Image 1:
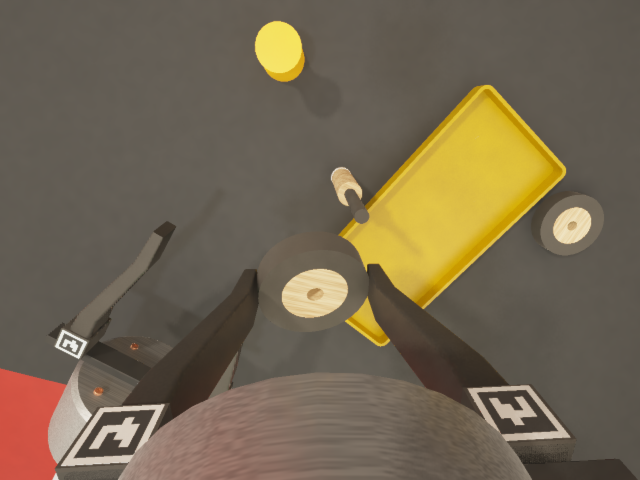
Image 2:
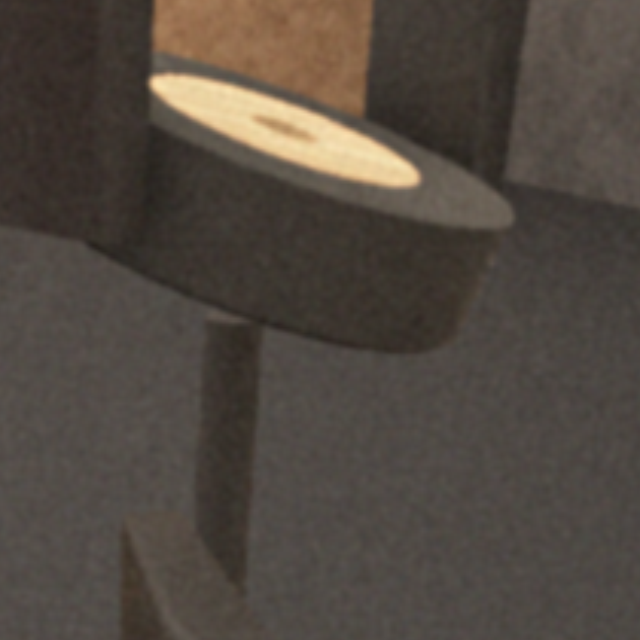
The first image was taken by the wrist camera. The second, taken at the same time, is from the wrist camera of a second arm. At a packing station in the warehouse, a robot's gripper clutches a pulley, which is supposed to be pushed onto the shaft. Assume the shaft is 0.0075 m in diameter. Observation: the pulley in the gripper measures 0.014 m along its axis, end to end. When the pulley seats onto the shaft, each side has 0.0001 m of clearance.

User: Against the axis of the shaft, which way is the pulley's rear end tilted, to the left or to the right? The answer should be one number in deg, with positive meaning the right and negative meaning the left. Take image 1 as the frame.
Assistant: 4.1

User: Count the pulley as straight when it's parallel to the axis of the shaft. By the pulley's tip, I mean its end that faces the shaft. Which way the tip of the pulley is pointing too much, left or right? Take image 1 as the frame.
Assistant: It points too much to the left.

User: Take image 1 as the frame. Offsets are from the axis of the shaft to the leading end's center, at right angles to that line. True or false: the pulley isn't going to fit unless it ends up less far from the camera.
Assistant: True

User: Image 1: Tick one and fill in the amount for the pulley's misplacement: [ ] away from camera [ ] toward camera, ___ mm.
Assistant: Away from camera, 17.6 mm

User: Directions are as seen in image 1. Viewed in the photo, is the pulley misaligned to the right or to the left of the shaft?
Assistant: Left

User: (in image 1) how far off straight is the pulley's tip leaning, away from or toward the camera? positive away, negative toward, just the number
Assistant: -18.5°

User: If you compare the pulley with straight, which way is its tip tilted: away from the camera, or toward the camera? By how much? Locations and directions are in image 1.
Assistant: Toward the camera, 18.5 degrees
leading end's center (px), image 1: (310, 273)
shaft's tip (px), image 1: (361, 216)
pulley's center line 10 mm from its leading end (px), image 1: (313, 288)
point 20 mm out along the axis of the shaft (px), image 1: (368, 228)
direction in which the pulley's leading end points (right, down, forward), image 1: [-0.18, -0.59, 0.79]
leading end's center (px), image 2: (234, 249)
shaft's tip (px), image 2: (234, 317)
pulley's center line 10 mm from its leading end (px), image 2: (269, 164)
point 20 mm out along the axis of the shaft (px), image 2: (244, 162)
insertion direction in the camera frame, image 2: [-0.02, 0.97, 0.24]
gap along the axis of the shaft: 14.2 mm
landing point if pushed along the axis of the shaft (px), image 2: (226, 376)
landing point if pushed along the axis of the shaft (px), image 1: (309, 262)

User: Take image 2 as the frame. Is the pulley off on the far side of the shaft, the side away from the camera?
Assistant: No

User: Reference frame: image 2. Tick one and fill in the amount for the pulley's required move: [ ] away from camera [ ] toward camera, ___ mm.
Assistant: Away from camera, 35.2 mm
